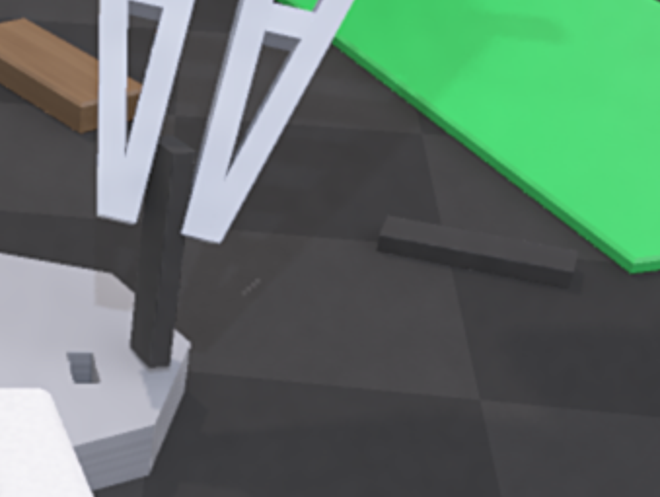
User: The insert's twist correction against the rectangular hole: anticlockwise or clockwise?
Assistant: The twist correction is clockwise.
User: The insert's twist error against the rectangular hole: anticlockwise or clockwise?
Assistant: The twist error is anticlockwise.
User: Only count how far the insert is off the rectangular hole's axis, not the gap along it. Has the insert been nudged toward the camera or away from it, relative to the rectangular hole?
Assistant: Away from it
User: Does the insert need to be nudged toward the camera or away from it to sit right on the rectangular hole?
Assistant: Toward it
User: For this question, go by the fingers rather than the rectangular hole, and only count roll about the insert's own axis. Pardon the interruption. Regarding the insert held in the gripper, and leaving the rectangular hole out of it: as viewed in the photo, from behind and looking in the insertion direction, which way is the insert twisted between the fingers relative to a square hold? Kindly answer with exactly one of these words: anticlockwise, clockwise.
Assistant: anticlockwise
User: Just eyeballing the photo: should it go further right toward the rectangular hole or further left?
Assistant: It should go further left.
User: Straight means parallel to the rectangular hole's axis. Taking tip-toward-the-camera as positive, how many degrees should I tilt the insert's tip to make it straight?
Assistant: -8 degrees
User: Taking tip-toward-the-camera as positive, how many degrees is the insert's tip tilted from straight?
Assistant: 8 degrees
